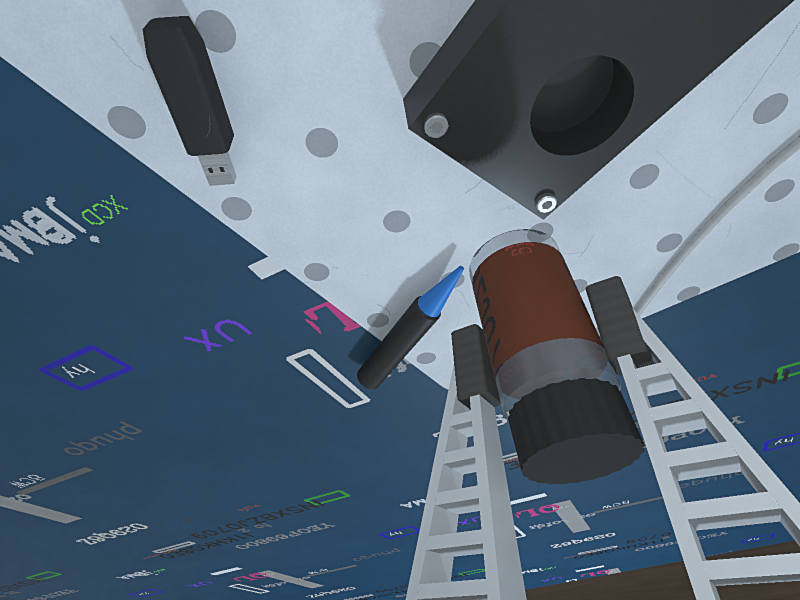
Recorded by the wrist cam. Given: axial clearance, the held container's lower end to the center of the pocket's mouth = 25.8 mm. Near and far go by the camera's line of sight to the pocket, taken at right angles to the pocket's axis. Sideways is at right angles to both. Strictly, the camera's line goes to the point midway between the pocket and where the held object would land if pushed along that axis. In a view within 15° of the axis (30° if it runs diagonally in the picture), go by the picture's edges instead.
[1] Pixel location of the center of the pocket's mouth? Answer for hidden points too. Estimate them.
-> (581, 109)
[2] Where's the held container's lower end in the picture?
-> (512, 259)
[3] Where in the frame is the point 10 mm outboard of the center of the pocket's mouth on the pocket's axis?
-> (594, 127)
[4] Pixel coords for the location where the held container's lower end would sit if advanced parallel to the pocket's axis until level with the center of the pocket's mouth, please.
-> (493, 206)
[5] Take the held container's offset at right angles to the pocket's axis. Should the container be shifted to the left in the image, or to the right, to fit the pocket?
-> It should be shifted to the right.
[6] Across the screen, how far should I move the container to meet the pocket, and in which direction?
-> 34.4 mm to the right
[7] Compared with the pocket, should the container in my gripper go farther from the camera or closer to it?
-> It should go closer to the camera.
